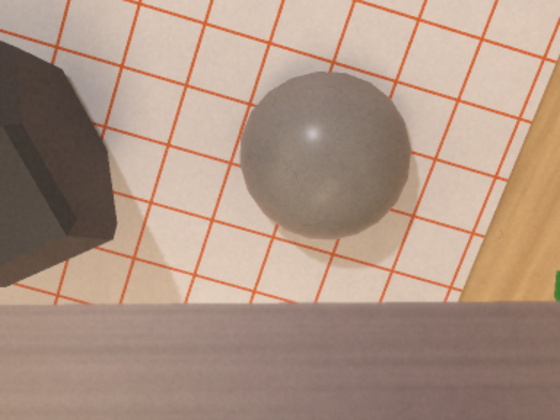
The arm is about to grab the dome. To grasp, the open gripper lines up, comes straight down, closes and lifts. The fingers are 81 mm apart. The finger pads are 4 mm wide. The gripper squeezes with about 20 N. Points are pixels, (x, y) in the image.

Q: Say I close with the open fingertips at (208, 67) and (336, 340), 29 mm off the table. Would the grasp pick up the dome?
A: No.
